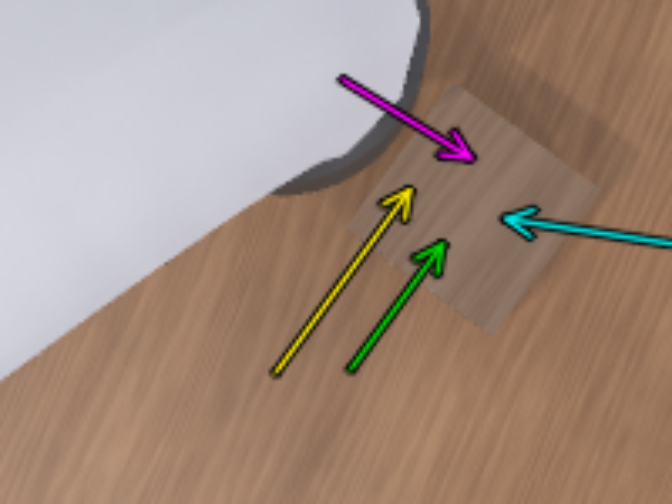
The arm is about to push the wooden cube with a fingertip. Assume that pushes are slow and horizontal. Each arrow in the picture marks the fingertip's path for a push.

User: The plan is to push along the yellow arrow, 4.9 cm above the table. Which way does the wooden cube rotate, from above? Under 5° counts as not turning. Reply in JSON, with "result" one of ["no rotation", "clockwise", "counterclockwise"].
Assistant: {"result": "clockwise"}

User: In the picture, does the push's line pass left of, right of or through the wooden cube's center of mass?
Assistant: Left of it

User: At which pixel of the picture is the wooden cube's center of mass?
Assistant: (470, 210)

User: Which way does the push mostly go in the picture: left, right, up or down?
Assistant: up

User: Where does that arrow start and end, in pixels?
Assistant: From (275, 372) to (409, 190)
